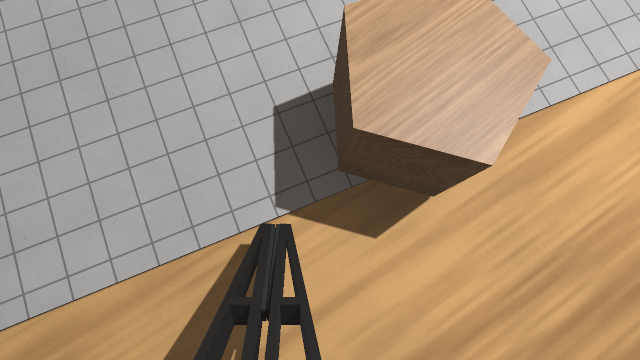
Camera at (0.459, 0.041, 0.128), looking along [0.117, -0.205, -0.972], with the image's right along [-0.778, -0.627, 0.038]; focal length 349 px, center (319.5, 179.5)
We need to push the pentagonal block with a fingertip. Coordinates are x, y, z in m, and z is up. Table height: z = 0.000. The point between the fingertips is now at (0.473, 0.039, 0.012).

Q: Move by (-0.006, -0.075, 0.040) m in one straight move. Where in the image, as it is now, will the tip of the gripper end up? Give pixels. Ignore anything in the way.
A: (471, 5)

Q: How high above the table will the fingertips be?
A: 0.052 m

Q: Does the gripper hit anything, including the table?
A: Yes
